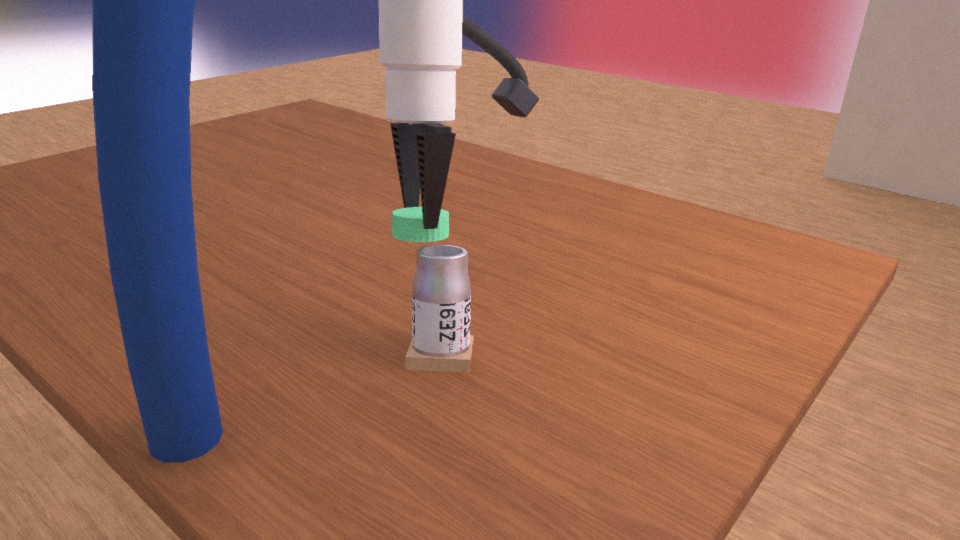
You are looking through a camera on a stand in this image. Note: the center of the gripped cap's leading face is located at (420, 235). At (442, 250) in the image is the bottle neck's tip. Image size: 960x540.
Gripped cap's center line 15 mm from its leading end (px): (420, 219)
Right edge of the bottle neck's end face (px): (466, 251)
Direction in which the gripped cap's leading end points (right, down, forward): [-0.03, 0.96, 0.29]
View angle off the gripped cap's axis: 76°
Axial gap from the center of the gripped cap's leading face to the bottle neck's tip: 11.2 mm
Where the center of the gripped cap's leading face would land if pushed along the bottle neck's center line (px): (420, 246)
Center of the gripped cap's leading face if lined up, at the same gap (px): (442, 239)
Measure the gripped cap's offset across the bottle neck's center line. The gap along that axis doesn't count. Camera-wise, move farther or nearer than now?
Nearer
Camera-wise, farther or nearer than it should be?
Farther
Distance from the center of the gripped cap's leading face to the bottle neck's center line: 26.1 mm
